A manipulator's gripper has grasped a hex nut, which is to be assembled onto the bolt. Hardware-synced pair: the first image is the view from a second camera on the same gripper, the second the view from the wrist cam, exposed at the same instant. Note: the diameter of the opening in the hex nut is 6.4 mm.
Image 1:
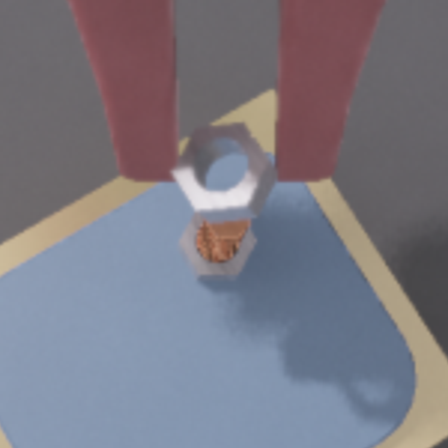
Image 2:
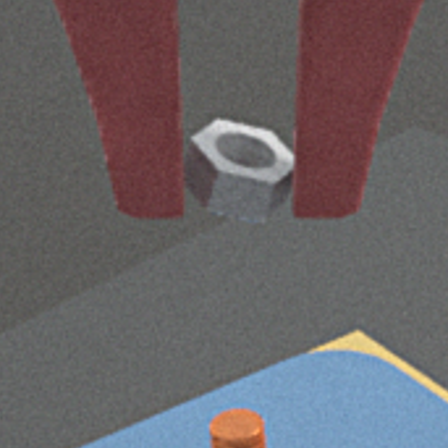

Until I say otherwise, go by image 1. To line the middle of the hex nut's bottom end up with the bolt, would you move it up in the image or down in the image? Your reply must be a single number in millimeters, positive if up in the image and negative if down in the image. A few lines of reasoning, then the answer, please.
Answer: Bottom at (232, 180), bolt at (228, 217)
Gap along the axis ≈ 26.7 mm
Pushed straight on, it lands at (212, 228)
Its miss has a component of 11.4 px down in the image
Scale that way ≈ 7.52 px/mm
Offset = 11.4 / 7.52 = 1.5 mm
Answer: 1.5

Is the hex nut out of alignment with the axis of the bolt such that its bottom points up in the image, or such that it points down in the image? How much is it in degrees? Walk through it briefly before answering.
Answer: Bottom at (232, 180)
10 mm back along its center line: (207, 149)
If it were straight, that would be at (242, 158)
The difference has a component of 9.6 px up in the image
At about 9.17 px/mm, that's 9.6 / 9.17 = 1.0 mm
Its rear end leans asin(1.0 / 10) = 6° that way, so its bottom points down in the image
Answer: down, 6 degrees

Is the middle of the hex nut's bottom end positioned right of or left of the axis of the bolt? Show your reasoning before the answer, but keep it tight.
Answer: Bottom at (232, 180), bolt at (228, 217)
Gap along the axis ≈ 26.7 mm
Pushed straight on, it lands at (212, 228)
Its miss has a component of 16.1 px left
Scale that way ≈ 7.64 px/mm
Offset = 16.1 / 7.64 = 2.1 mm
Answer: left
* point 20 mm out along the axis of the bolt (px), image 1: (245, 181)
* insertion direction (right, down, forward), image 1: [-0.09, 0.26, 0.96]
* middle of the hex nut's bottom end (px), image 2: (231, 192)
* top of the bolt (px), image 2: (236, 423)
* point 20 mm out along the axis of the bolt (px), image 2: (217, 259)
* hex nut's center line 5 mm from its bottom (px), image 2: (245, 151)
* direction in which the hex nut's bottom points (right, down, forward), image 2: [-0.27, 0.82, 0.51]
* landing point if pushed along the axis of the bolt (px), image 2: (255, 413)
